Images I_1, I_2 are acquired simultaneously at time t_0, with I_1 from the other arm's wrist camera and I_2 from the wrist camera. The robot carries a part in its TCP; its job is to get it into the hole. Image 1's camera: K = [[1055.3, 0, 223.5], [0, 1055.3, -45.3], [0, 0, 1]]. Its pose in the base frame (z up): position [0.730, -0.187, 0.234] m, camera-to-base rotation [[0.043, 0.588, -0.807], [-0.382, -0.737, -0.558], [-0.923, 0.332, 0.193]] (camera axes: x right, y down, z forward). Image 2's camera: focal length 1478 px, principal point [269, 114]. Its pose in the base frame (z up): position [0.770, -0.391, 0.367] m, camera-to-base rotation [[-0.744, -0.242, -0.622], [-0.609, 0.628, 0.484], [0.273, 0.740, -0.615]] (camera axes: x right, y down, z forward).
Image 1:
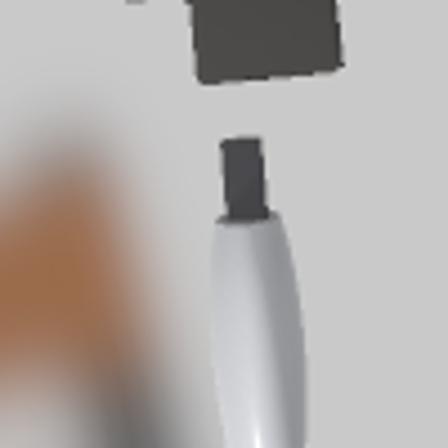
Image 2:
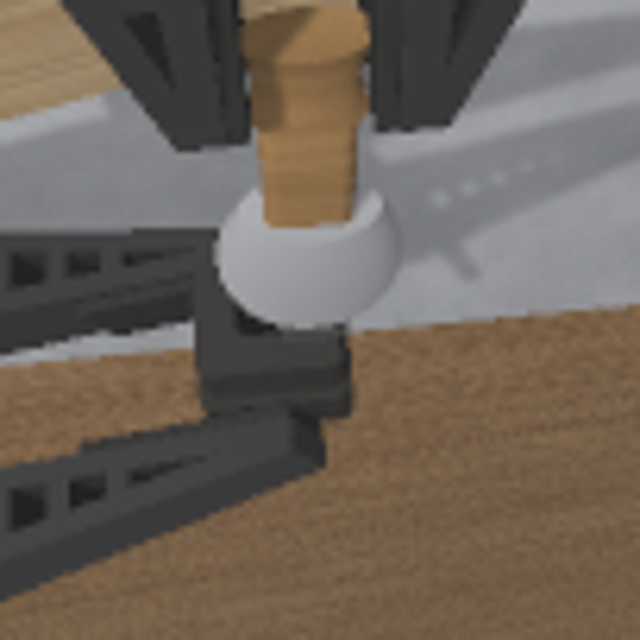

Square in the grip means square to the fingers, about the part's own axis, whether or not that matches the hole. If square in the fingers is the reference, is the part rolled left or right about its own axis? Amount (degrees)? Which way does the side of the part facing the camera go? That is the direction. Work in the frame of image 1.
0°
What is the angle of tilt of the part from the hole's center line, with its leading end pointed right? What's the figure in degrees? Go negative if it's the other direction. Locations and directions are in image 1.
+1
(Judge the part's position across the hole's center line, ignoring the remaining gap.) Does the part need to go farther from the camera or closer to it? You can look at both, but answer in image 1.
Closer to the camera, by 6.4 mm.
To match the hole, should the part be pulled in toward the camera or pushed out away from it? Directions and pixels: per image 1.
Pulled in
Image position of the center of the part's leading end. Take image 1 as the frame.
[241, 138]
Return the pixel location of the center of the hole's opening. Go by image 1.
[269, 76]
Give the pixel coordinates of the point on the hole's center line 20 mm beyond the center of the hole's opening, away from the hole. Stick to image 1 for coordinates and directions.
[286, 243]
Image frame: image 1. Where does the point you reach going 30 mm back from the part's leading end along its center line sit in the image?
[261, 382]
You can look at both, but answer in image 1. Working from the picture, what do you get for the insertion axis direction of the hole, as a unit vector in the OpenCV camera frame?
[-0.10, -0.98, 0.16]
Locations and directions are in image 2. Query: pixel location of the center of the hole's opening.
[266, 311]
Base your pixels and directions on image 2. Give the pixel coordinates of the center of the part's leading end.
[312, 320]
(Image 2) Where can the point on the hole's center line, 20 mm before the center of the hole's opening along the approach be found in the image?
[256, 261]
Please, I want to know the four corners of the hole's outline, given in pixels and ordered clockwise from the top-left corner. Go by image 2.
[232, 293], [296, 287], [300, 330], [235, 336]
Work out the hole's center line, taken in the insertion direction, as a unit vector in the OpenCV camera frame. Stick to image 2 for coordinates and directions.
[0.06, 0.44, 0.90]
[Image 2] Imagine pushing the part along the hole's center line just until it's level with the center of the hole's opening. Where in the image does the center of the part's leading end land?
[314, 337]
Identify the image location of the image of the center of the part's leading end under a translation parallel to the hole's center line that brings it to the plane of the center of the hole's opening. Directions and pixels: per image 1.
[235, 81]
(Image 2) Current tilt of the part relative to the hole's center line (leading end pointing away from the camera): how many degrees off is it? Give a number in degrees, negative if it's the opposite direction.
+1
